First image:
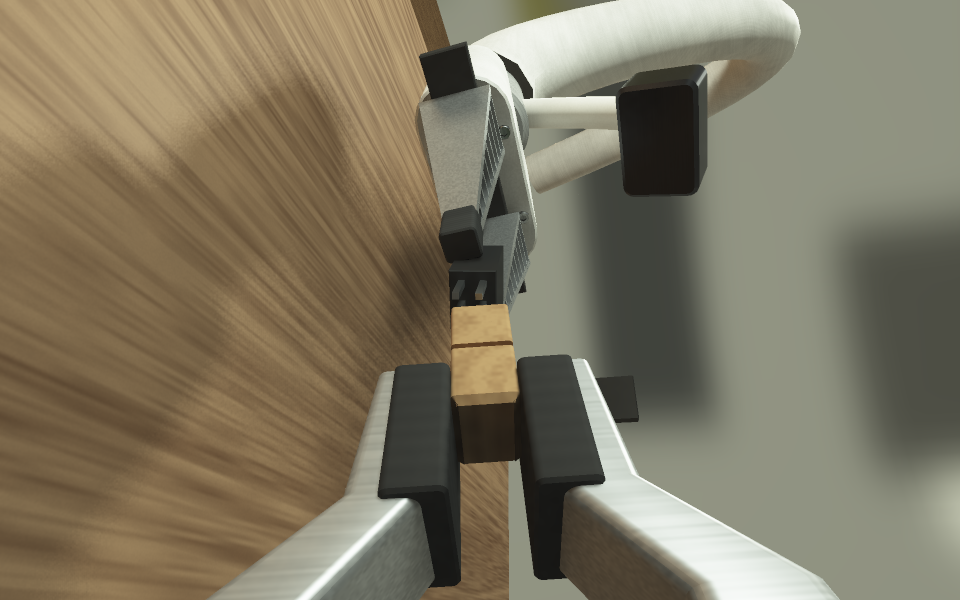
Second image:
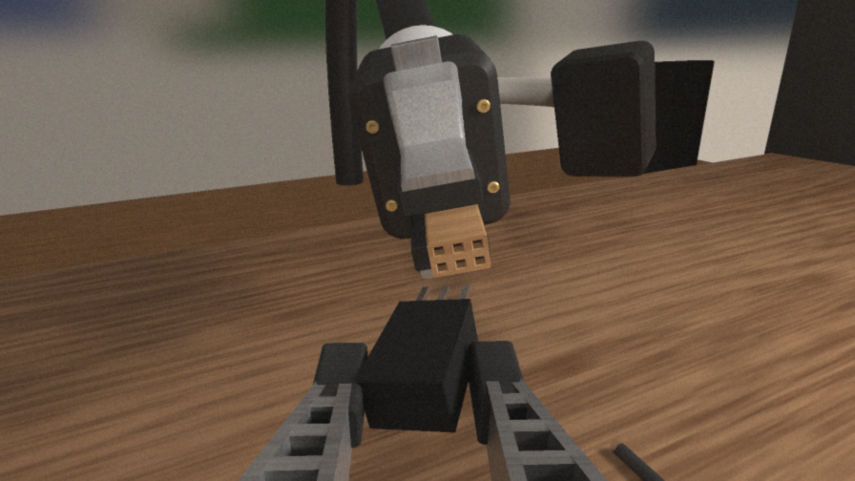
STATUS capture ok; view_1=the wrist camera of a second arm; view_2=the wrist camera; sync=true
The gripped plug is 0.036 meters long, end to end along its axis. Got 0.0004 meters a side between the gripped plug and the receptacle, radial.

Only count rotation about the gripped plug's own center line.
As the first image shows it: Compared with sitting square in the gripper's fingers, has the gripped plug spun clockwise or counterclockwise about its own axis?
clockwise

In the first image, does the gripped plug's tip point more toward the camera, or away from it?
toward

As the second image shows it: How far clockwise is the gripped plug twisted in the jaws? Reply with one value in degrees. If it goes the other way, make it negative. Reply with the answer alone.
-12

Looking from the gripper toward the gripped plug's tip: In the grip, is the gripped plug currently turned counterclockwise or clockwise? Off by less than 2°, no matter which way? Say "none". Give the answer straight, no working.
counterclockwise
